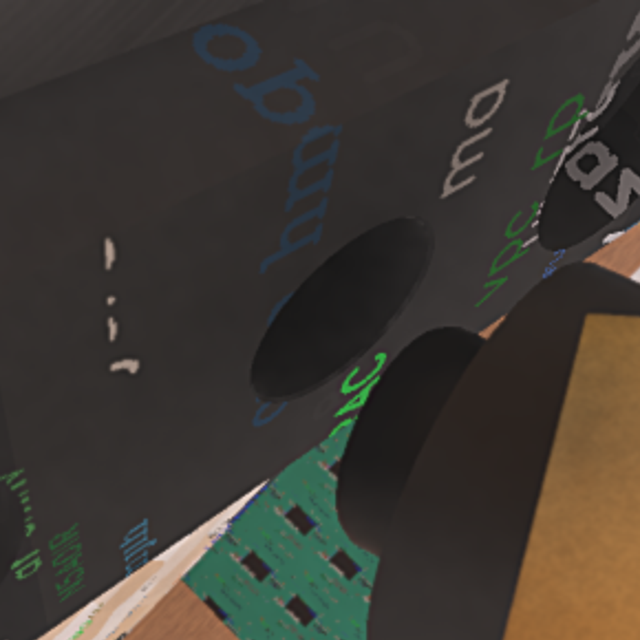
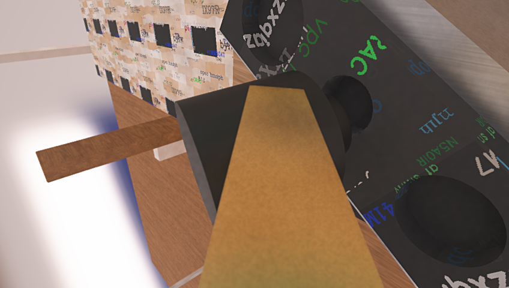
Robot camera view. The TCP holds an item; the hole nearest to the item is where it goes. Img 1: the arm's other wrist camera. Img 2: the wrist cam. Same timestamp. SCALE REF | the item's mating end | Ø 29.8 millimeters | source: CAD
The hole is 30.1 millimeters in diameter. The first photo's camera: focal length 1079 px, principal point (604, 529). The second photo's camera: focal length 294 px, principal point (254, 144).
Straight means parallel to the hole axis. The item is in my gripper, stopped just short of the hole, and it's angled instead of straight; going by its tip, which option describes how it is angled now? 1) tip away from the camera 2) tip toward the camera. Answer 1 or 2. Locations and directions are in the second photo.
2
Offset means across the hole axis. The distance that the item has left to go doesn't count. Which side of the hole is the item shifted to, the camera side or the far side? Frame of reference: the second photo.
The camera side, 2.8 mm.
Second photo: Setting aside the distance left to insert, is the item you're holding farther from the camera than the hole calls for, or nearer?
Nearer
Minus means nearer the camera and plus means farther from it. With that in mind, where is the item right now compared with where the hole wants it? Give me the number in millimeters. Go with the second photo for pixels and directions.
-2.8 mm
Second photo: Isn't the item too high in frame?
No
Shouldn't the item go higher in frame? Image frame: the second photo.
Yes
